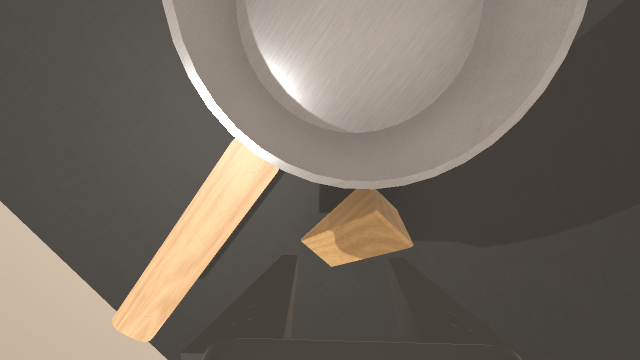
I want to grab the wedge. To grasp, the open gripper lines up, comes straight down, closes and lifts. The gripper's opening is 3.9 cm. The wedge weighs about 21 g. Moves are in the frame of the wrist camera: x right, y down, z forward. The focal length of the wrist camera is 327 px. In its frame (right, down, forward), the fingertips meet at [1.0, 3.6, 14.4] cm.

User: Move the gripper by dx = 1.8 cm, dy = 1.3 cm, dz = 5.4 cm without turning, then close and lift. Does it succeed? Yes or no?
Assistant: No

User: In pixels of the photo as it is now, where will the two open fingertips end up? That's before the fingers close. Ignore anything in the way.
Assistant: [333, 260] and [398, 262]

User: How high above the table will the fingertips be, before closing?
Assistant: 1.2 cm

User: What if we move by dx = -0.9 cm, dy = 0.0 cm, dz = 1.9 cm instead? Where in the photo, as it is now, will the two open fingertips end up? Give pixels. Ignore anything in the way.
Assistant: [283, 251] and [361, 253]

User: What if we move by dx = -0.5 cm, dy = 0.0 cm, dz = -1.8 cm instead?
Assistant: [282, 272] and [384, 275]

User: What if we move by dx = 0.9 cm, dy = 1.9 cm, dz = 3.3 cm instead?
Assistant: [317, 281] and [389, 282]

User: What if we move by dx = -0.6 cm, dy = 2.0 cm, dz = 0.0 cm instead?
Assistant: [284, 306] and [372, 309]
